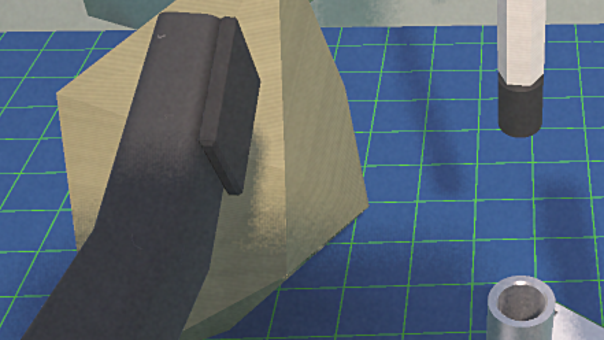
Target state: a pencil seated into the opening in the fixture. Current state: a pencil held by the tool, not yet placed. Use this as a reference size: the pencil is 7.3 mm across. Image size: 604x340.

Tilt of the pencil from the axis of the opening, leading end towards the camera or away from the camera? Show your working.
Leading end at [520, 126]
20 mm back along its center line: [521, 34]
If it were straight, that would be at [526, 27]
The difference has a component of 7.3 px towards the camera
At about 3.68 px/mm, that's 7.3 / 3.68 = 2.0 mm
Its rear end leans asin(2.0 / 20) = 6° that way, so its leading end points away from the camera
So: away
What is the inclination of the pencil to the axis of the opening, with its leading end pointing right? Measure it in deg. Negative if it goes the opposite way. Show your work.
Leading end at [520, 126]
20 mm back along its center line: [521, 34]
If it were straight, that would be at [526, 27]
The difference has a component of 4.5 px left
At about 6.48 px/mm, that's 4.5 / 6.48 = 0.7 mm
Its rear end leans asin(0.7 / 20) = 2° that way, so its leading end points right
So: 2
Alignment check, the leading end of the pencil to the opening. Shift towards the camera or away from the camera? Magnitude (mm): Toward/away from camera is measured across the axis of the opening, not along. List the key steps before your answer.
Leading end at [520, 126], opening at [521, 300]
Gap along the axis ≈ 41.9 mm
Pushed straight in, it lands at [509, 295]
Its miss has a component of 4.6 px away from the camera
Scale that way ≈ 4.01 px/mm
Offset = 4.6 / 4.01 = 1.1 mm
So: 1.1 mm towards
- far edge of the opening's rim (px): [522, 282]
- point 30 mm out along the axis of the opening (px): [530, 184]
